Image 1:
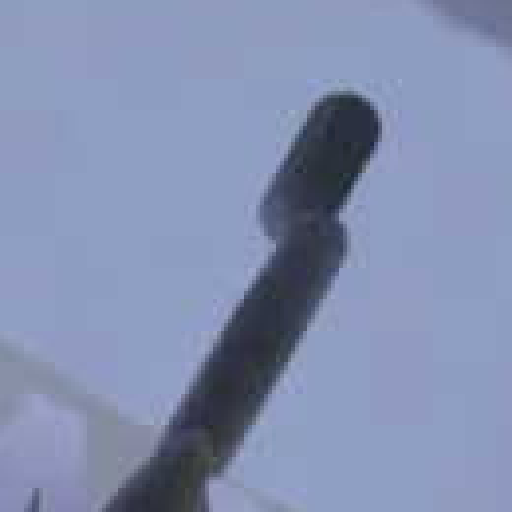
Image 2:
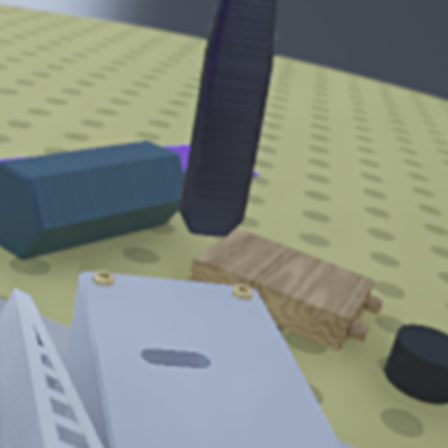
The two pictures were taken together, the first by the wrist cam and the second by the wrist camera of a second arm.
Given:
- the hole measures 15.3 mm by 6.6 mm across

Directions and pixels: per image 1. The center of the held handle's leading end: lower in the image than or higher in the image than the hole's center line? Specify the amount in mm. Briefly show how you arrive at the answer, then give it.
Leading end at x=296, y=278, hole at x=319, y=172
Gap along the axis ≈ 26.7 mm
Pushed straight in, it lands at x=347, y=212
Its miss has a component of 38.9 px toward the bottom of the picture
Scale that way ≈ 11.28 px/mm
Offset = 38.9 / 11.28 = 3.4 mm
Answer: 3.4 mm lower

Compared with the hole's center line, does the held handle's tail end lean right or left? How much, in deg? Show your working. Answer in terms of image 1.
Leading end at x=296, y=278
50 mm back along its center line: x=190, y=456
If it were straight, that would be at x=163, y=451
The difference has a component of 27.8 px right
At about 15.61 px/mm, that's 27.8 / 15.61 = 1.8 mm
Its tail end leans asin(1.8 / 50) = 2° that way, so its leading end points left
Answer: 2° right

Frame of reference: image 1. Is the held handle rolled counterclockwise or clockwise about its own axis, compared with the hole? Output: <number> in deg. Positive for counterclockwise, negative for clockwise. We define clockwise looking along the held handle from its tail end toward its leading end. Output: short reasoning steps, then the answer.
Across its leading end, its midline runs from x=280, y=269 to x=312, y=288
Matched to the hole, that would run from x=280, y=269 to x=312, y=288
So it's rolled about 0°
Answer: 0
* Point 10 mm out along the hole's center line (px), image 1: x=300, y=194
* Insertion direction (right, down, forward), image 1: [0.23, -0.31, 0.93]
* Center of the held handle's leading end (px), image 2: x=207, y=233
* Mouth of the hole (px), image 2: x=175, y=358
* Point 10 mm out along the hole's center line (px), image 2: x=186, y=316
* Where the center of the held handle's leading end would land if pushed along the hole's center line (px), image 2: x=180, y=349
